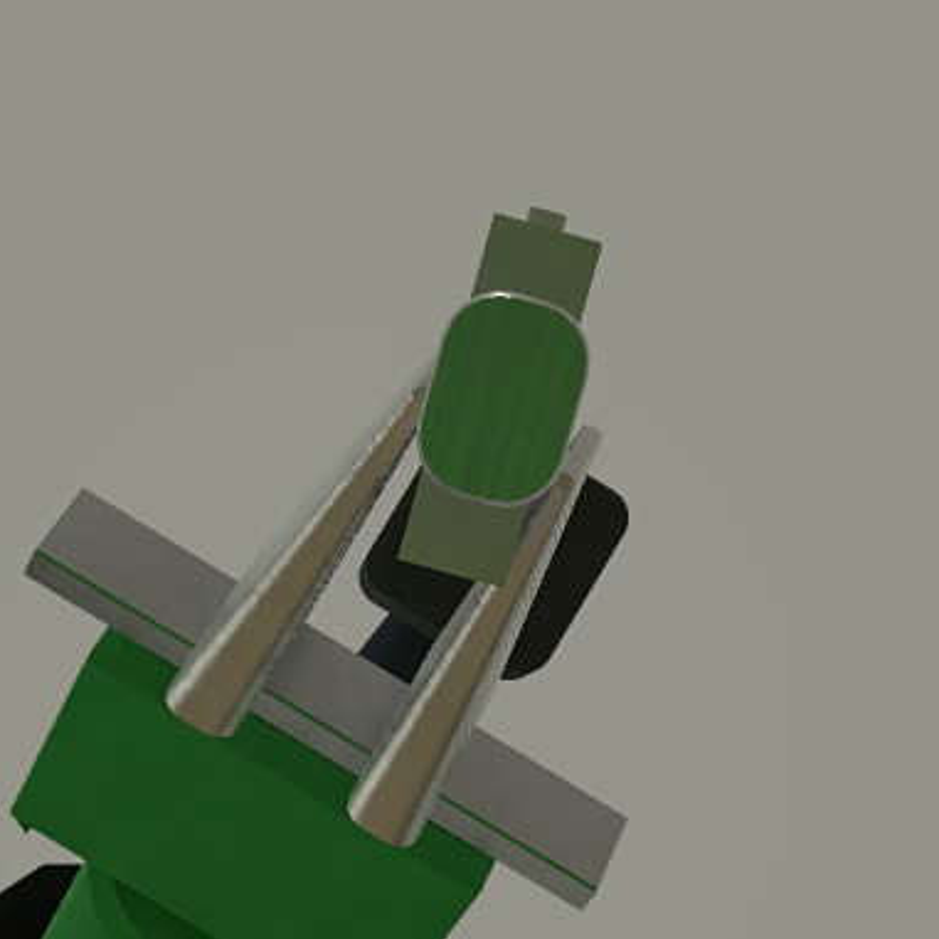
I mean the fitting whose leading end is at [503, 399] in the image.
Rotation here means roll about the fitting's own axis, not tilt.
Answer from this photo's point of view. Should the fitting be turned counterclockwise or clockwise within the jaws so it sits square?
clockwise
